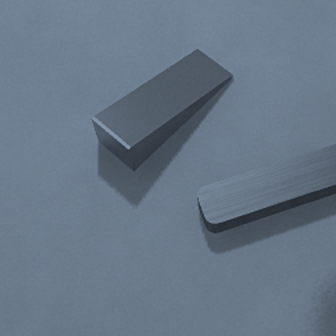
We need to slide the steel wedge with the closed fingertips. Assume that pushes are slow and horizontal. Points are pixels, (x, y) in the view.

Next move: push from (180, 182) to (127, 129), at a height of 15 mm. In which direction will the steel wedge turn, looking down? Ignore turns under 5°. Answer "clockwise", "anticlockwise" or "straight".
clockwise
